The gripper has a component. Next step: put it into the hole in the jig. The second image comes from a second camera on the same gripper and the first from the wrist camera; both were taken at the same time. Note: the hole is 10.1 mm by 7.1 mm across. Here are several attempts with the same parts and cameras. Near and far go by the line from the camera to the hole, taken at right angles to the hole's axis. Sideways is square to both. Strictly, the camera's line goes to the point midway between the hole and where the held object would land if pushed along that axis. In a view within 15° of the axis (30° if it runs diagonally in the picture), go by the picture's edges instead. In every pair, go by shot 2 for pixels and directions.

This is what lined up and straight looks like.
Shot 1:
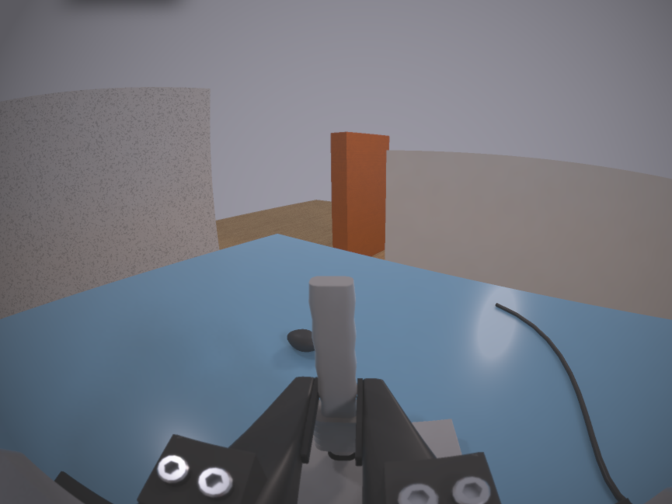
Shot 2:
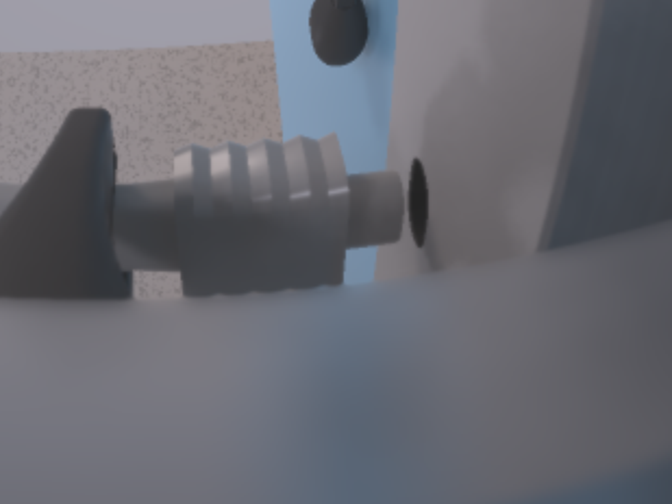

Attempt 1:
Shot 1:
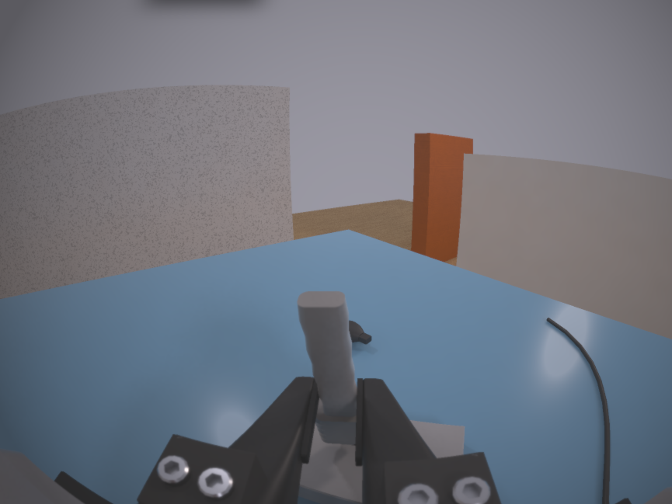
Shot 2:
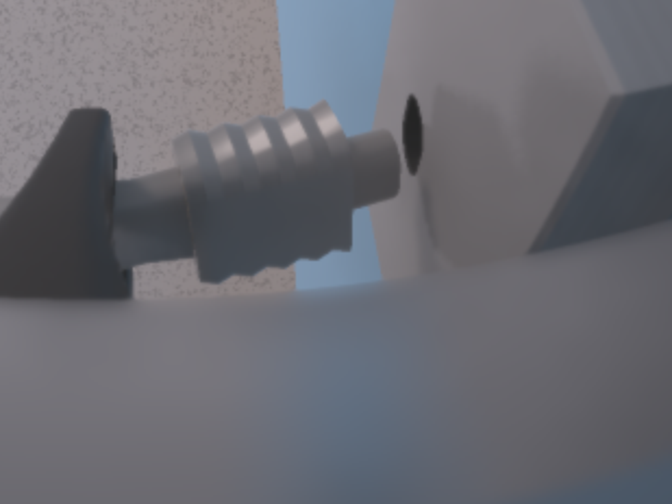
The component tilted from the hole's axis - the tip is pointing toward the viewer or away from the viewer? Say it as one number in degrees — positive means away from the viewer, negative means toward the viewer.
6

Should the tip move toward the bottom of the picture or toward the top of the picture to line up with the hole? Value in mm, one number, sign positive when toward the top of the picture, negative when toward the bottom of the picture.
3

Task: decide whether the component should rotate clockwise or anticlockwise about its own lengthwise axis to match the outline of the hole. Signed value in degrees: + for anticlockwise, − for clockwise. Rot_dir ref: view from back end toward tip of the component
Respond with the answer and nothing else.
-15

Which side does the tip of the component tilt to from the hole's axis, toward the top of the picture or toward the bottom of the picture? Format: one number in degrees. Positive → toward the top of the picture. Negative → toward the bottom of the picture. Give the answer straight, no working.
9

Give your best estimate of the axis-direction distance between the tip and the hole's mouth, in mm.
3 mm

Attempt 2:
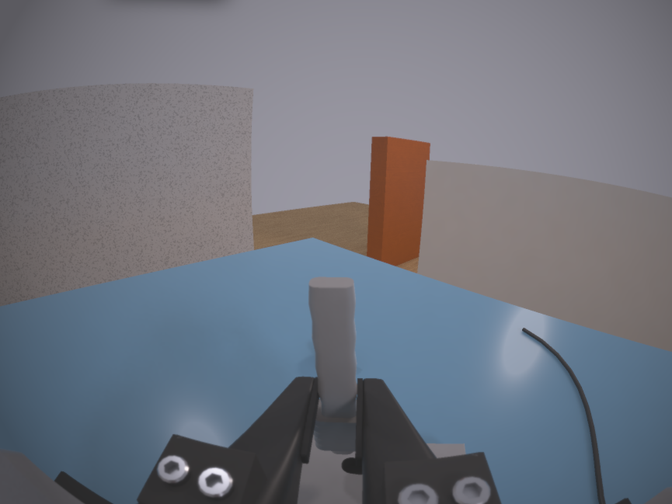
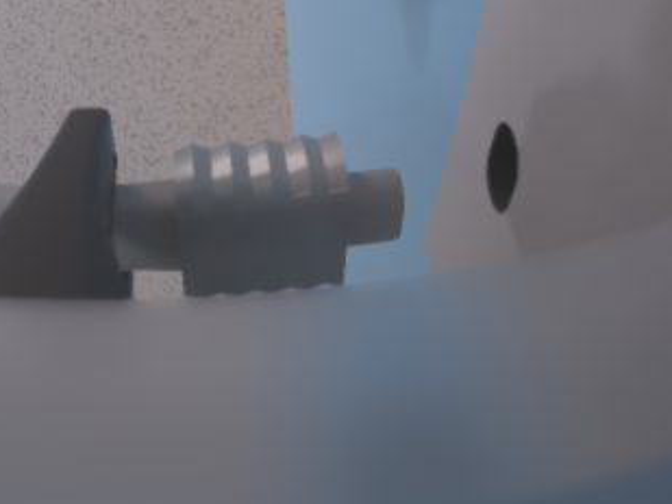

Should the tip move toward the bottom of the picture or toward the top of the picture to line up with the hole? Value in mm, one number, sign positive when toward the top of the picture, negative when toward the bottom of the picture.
2

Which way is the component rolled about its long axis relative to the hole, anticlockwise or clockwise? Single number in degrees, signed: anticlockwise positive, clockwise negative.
8

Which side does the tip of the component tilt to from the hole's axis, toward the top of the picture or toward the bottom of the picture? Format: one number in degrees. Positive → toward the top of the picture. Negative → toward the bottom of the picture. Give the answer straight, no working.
3

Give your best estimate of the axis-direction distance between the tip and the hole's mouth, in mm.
10 mm

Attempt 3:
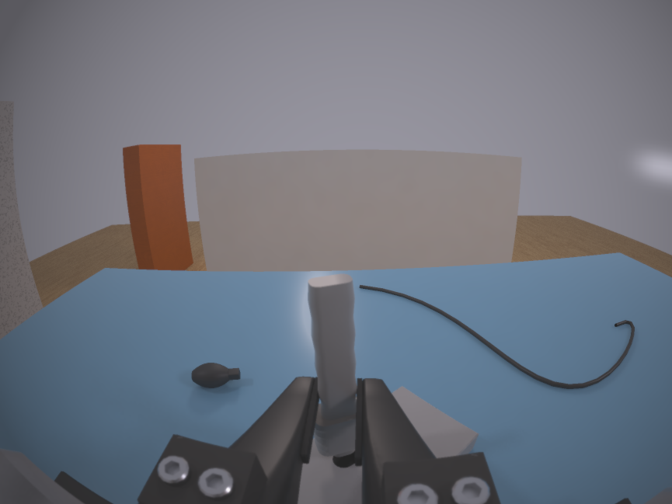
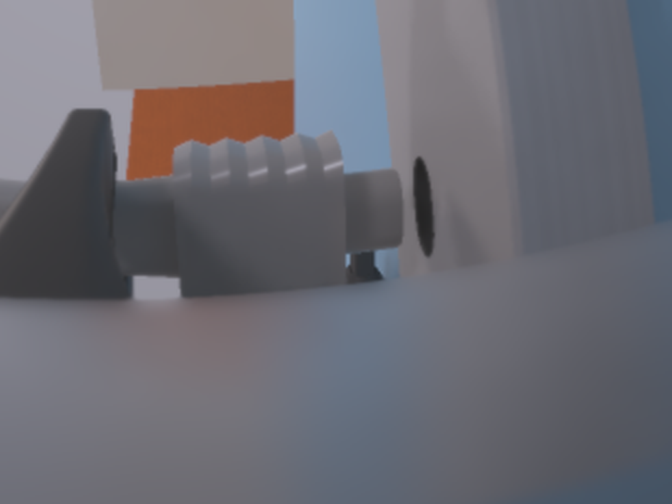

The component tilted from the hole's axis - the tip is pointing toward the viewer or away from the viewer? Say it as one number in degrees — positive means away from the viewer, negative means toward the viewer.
-1

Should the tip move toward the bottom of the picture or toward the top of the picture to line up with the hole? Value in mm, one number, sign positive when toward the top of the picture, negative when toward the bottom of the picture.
0

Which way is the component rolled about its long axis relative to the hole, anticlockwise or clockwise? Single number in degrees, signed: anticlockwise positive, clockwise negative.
-18

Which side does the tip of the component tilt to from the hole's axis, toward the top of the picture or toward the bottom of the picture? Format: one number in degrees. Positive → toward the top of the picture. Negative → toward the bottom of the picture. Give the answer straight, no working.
0

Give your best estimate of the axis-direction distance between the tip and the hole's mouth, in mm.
2 mm
